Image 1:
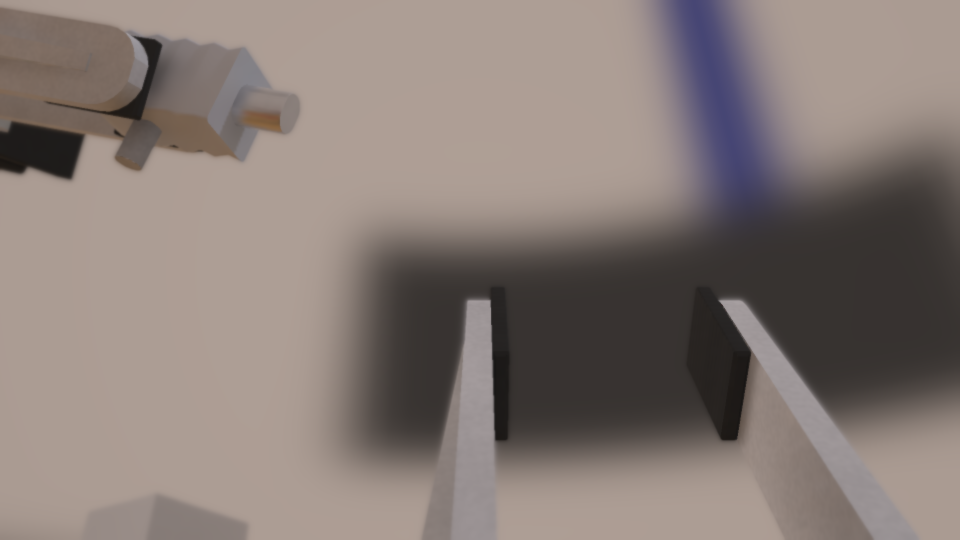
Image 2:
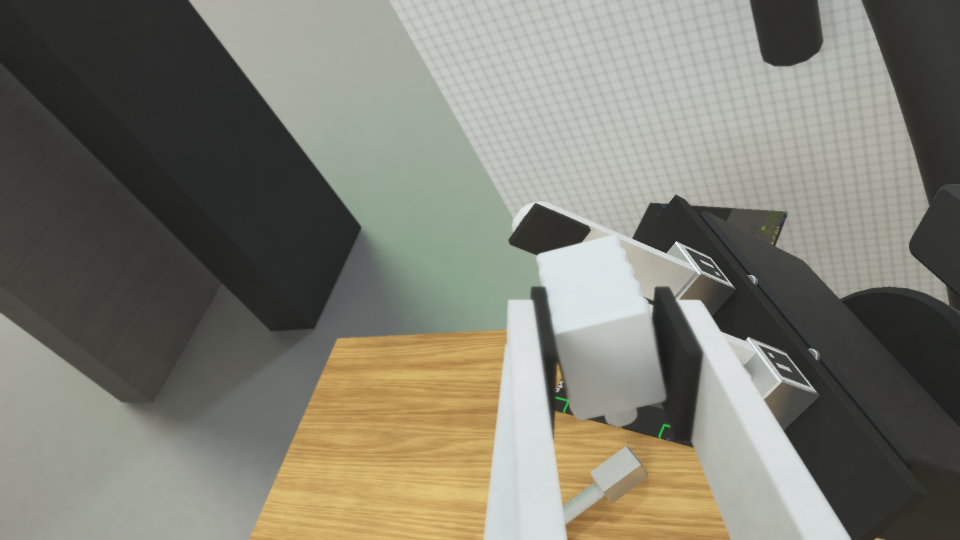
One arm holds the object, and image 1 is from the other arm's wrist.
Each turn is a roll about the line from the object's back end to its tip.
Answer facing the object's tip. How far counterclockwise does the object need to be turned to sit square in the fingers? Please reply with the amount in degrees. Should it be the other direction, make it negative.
16
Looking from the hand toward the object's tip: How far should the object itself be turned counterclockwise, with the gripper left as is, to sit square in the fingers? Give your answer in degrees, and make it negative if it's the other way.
-16
